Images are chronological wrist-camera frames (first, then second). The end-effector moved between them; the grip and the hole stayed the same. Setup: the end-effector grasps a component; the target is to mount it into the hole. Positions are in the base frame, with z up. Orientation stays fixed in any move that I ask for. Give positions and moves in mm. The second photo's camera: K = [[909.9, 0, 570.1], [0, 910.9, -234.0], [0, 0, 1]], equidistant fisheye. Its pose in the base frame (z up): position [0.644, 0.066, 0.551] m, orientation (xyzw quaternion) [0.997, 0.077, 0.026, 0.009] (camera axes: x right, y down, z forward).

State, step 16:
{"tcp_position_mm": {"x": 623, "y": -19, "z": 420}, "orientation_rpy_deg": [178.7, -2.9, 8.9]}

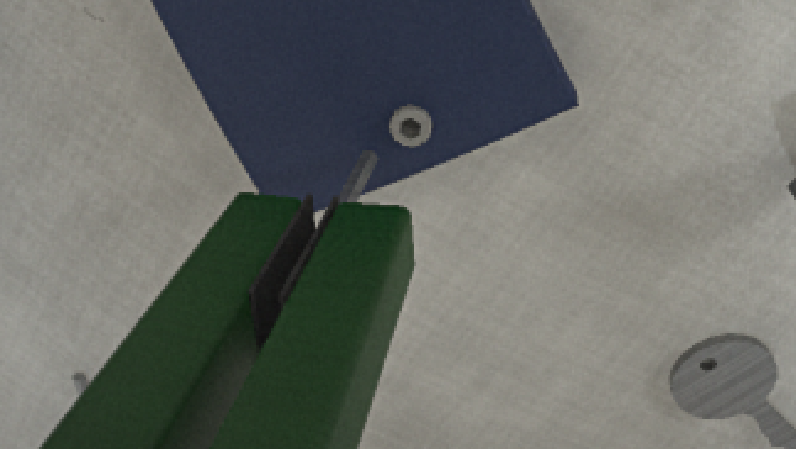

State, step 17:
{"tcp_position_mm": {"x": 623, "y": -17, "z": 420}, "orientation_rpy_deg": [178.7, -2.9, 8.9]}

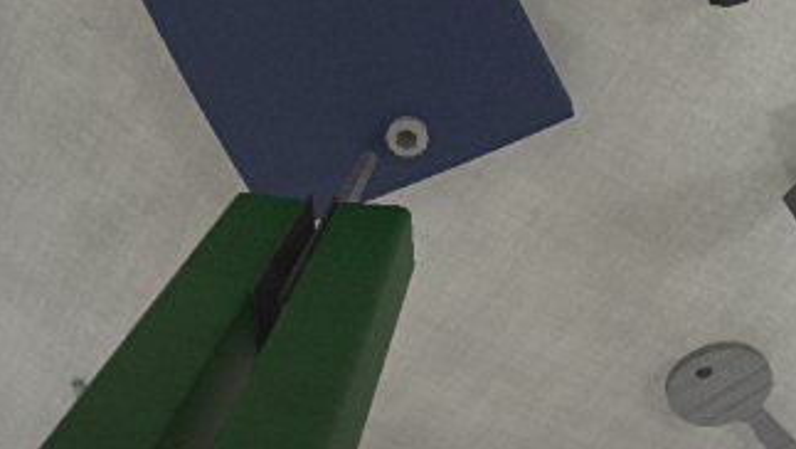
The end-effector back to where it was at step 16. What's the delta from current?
{"x": 0, "y": -2, "z": 0}
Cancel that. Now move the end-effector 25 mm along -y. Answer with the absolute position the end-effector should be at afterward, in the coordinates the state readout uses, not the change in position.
{"x": 623, "y": -42, "z": 420}
